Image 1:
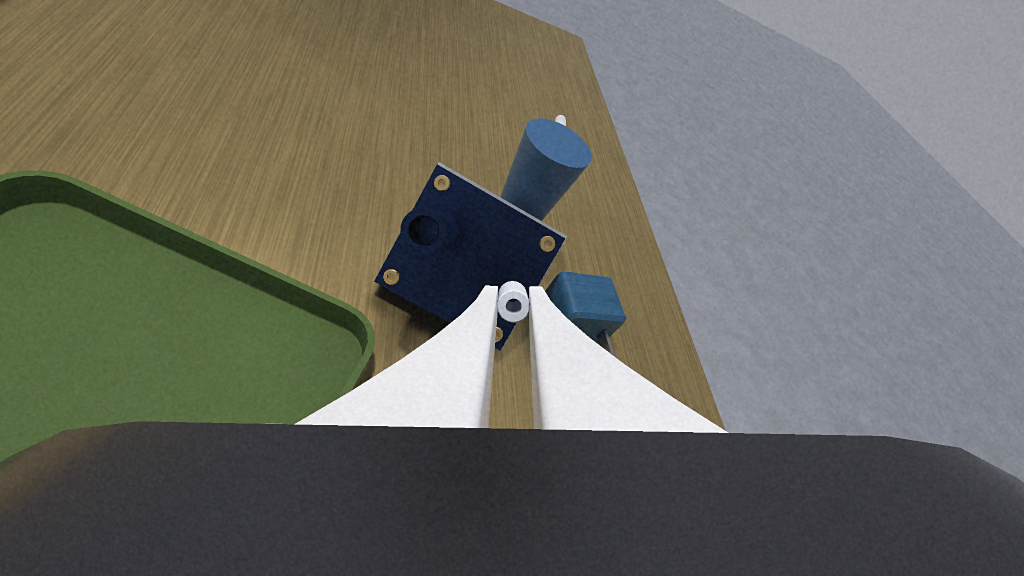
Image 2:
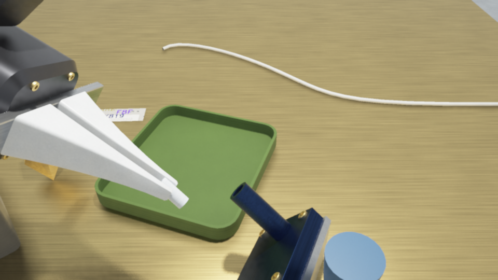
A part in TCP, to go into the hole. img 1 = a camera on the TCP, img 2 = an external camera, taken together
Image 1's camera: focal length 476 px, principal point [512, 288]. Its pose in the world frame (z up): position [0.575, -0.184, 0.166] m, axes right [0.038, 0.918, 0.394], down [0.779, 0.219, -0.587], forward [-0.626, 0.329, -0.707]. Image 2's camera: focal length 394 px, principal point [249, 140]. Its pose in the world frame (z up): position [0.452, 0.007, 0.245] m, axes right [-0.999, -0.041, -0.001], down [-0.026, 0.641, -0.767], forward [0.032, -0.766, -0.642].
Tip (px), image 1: [512, 295]
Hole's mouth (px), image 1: [423, 230]
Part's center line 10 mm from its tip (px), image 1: [513, 301]
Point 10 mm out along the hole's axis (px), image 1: [417, 231]
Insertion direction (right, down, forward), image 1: [-0.01, -0.13, 0.99]
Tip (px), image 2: [183, 203]
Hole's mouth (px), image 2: [237, 190]
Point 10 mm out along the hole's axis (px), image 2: [226, 180]
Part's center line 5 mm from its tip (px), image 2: [177, 197]
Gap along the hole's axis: 22.8 mm
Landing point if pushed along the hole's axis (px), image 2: [212, 229]
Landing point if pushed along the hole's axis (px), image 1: [511, 284]
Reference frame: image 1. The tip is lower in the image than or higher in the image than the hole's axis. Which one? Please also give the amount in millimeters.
Lower, 17.2 mm
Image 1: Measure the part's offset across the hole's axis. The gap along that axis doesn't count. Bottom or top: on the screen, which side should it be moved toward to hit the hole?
top
